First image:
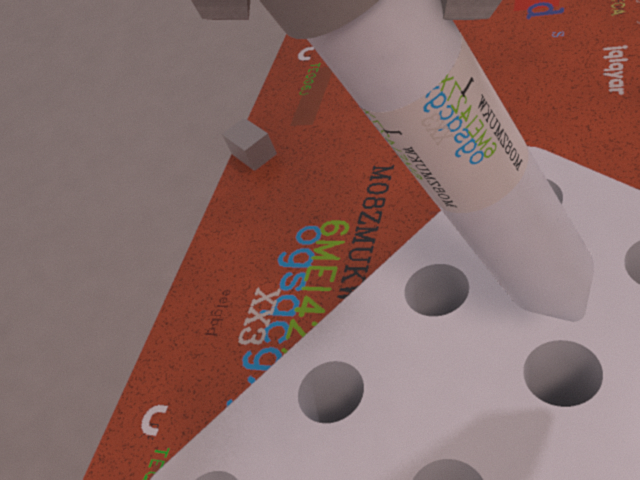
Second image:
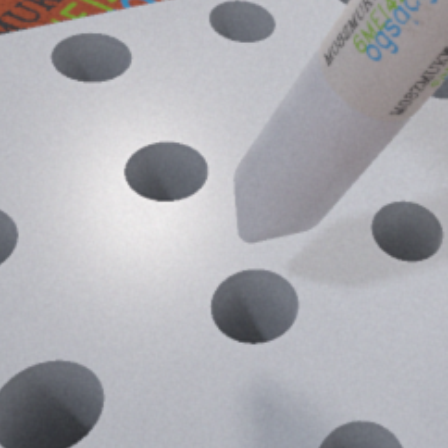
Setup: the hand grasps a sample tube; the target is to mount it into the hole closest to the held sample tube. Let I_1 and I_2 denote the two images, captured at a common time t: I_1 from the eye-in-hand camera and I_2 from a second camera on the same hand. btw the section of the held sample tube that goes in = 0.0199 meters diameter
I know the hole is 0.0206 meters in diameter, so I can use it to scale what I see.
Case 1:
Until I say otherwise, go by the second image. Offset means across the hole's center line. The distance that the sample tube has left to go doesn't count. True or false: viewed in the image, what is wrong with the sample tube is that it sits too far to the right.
False
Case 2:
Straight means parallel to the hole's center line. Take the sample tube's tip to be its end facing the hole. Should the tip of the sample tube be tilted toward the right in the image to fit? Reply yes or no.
yes
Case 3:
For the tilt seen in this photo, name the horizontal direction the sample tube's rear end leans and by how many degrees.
Right, 17°
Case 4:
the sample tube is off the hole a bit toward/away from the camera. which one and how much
away, 1.0 mm
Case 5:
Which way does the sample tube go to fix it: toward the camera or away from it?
Toward the camera, 1.0 mm.
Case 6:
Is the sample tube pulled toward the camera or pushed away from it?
pushed
